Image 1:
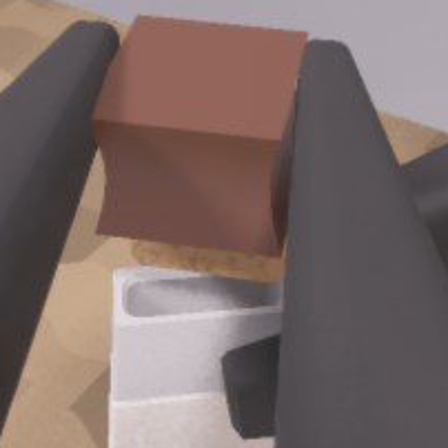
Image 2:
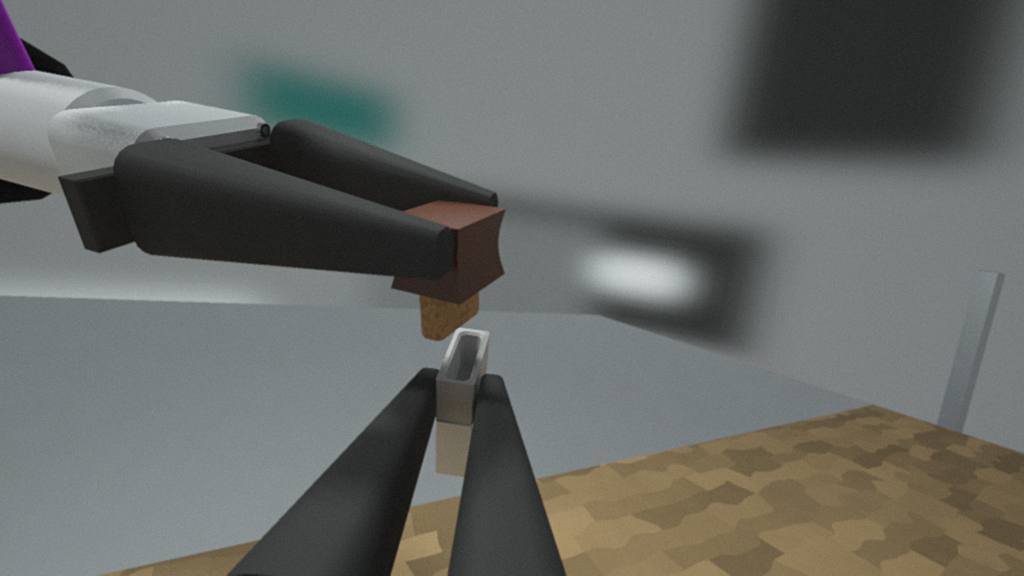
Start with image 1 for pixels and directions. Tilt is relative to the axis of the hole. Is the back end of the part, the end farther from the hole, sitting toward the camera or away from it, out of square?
Toward the camera

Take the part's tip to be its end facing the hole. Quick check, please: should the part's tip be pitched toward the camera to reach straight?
Yes

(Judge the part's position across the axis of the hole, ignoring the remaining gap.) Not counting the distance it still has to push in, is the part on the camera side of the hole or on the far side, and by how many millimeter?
On the camera side, 4 mm.

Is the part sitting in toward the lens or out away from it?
in

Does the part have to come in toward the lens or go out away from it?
out

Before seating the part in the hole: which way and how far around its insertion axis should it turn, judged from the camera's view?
counterclockwise 20°

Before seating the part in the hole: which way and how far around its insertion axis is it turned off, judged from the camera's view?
clockwise 20°

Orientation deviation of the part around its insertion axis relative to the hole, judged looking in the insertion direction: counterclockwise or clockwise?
clockwise

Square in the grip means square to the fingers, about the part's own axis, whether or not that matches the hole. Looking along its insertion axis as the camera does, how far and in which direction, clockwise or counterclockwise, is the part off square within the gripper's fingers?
It's 7° clockwise off square in the fingers.

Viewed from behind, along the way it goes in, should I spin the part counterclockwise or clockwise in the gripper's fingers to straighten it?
counterclockwise

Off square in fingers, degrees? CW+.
+7°

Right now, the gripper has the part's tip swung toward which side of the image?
Right

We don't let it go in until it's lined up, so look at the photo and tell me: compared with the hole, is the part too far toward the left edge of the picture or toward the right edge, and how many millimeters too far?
Toward the right edge, 1 mm

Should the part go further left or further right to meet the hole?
left

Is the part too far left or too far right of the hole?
right
